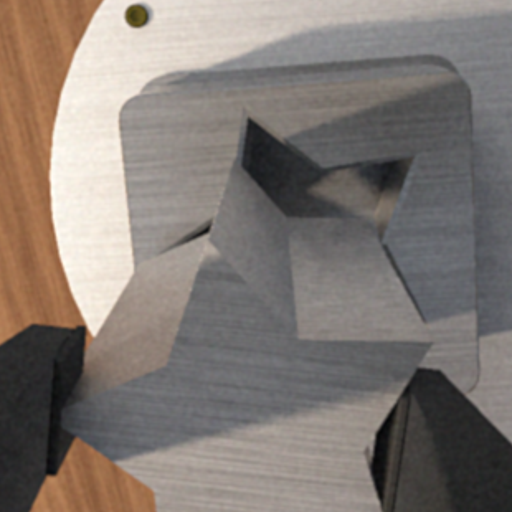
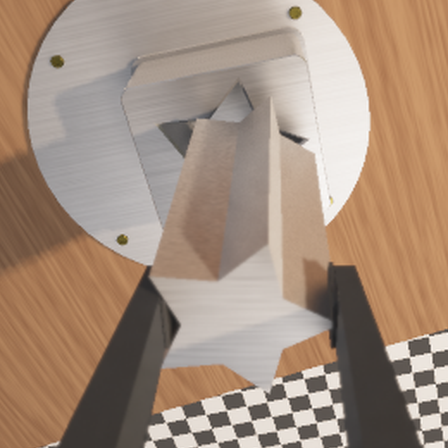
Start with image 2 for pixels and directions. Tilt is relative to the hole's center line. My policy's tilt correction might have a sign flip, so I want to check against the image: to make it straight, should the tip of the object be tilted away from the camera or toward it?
The tip should be tilted away from the camera.
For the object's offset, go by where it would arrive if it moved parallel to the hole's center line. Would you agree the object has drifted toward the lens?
Yes
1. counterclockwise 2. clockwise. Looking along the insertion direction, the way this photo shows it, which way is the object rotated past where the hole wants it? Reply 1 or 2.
2
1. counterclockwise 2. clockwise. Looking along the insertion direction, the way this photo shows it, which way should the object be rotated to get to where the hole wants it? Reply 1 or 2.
1
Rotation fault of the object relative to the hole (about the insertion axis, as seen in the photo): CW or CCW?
CW
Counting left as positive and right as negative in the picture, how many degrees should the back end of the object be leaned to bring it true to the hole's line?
-2.6°
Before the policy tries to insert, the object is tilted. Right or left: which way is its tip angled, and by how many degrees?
Right, 2.6 degrees
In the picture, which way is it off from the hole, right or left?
right
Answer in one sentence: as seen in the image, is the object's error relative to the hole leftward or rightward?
Its error is rightward.
